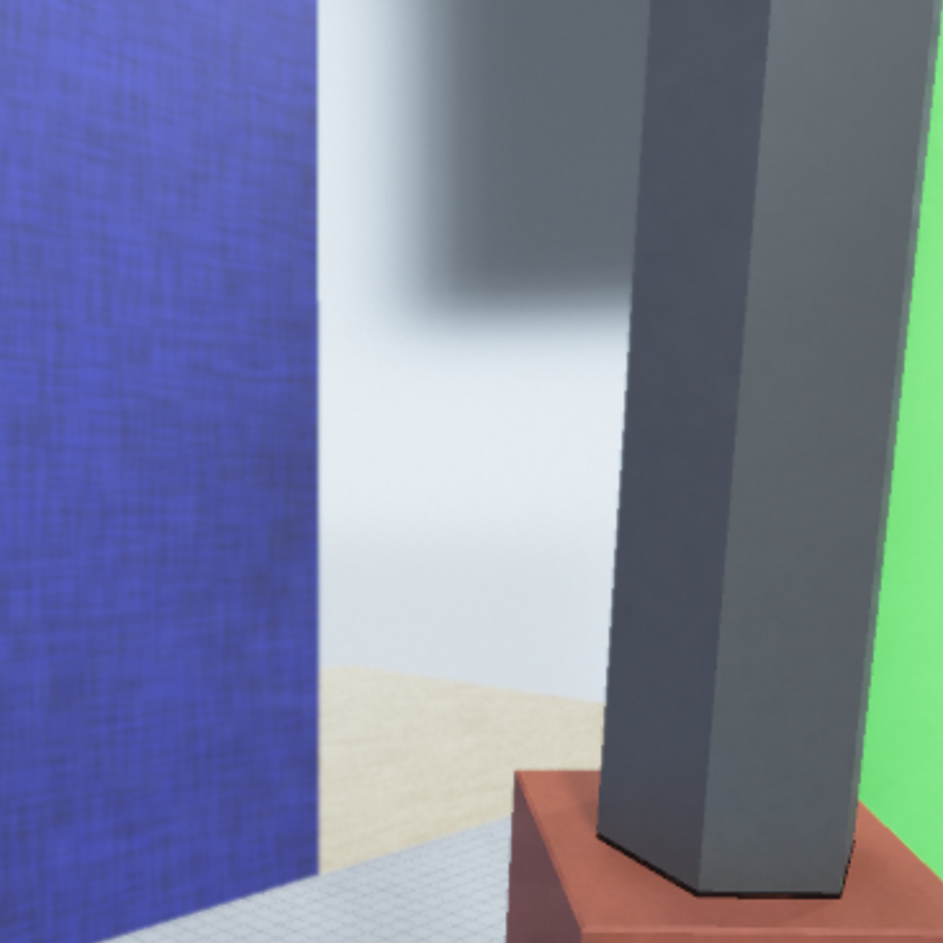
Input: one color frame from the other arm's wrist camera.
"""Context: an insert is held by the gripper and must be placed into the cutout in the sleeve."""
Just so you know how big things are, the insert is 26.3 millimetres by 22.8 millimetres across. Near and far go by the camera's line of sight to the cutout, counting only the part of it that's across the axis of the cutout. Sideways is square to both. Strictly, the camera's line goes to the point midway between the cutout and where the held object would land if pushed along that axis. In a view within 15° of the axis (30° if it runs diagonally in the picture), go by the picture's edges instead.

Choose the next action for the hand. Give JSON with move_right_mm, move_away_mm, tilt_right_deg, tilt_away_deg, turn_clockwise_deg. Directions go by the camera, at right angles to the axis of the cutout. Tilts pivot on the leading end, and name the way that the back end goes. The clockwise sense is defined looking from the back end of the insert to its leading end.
{"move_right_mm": 0.0, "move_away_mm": 0.0, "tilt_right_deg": 0, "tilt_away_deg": 0, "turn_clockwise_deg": 0}
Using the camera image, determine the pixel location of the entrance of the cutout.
(725, 839)
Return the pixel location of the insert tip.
(725, 837)
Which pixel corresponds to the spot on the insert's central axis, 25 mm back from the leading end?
(745, 599)
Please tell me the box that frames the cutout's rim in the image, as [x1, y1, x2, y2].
[599, 788, 853, 899]
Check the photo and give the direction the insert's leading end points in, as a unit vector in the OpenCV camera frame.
[-0.02, 0.98, 0.18]
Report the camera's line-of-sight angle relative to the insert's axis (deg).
65
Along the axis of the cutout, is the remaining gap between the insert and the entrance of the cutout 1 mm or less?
Yes
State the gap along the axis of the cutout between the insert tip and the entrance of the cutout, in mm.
0.1
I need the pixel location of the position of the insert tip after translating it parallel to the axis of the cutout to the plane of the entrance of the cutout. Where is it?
(725, 839)
